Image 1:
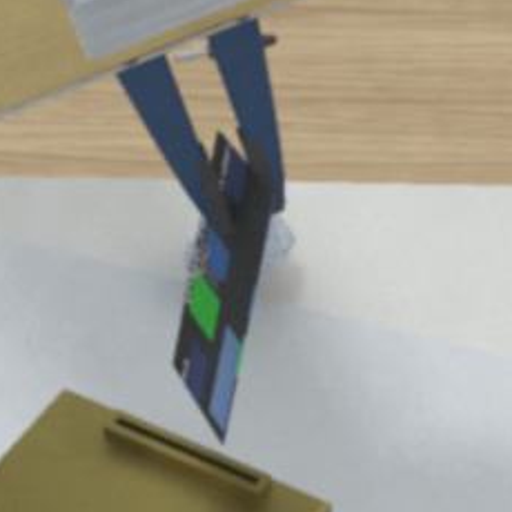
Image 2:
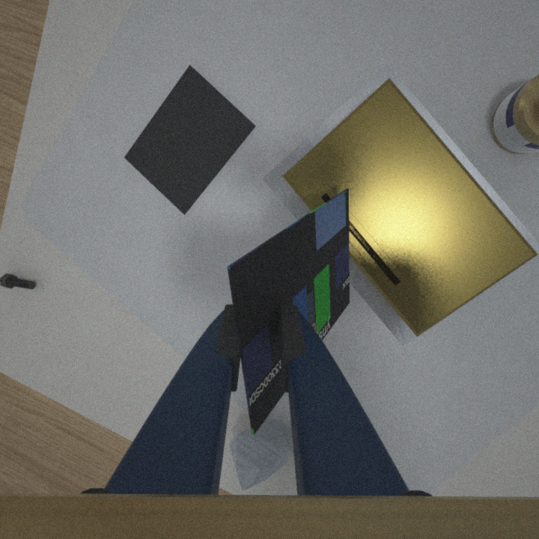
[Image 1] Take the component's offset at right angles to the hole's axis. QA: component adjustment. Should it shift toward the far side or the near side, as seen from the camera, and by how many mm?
Near side, 4.0 mm
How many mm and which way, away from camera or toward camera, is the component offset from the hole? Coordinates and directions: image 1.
4.0 mm away from the camera.
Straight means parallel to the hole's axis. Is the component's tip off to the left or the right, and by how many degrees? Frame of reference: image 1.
The left, 14°
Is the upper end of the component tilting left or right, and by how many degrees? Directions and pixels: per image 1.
Right, 14 degrees
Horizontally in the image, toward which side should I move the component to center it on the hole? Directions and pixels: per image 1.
The left.
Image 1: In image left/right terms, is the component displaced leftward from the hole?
No
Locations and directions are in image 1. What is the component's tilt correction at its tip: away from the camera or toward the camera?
The tip needs 19° away from the camera.
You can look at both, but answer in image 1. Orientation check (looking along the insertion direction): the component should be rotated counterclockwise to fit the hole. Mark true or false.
True
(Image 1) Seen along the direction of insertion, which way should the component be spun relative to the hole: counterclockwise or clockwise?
It should be spun counterclockwise.
